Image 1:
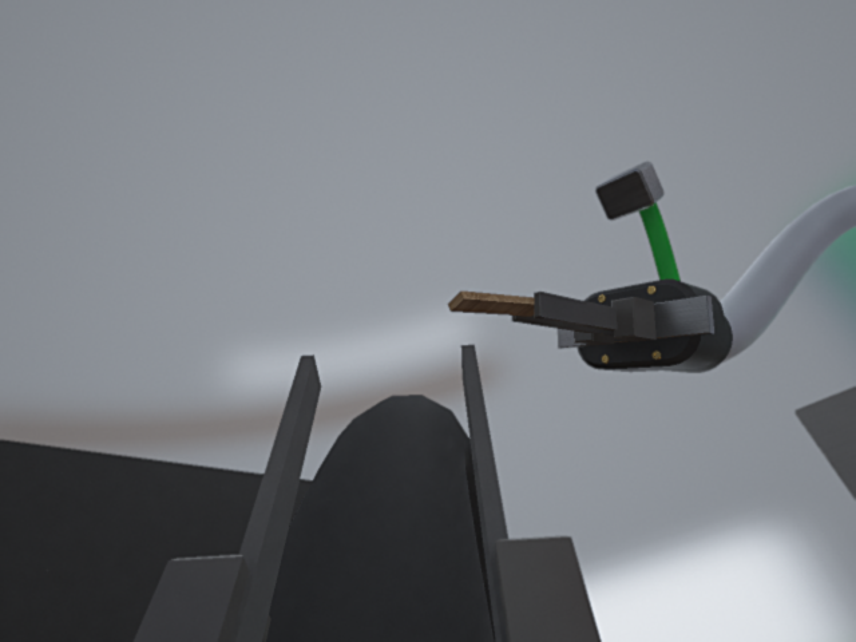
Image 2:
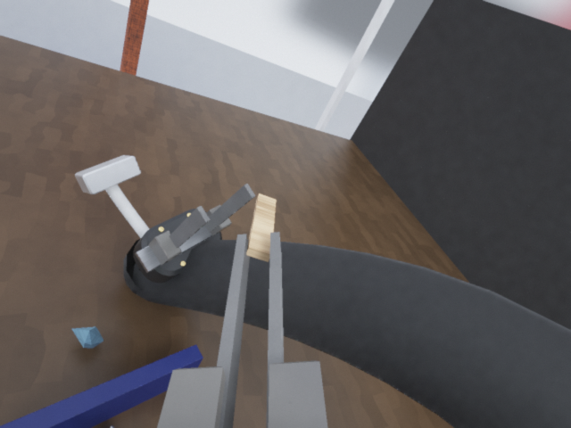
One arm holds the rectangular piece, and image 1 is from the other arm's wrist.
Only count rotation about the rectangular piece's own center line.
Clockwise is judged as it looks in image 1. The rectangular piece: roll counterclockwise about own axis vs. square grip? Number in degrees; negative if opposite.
25
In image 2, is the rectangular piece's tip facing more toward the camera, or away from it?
away
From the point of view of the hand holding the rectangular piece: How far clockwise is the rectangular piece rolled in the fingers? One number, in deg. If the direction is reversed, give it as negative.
25
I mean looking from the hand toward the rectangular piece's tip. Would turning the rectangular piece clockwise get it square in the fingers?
no
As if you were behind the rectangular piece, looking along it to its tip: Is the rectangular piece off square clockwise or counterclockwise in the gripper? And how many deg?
clockwise, 25 degrees
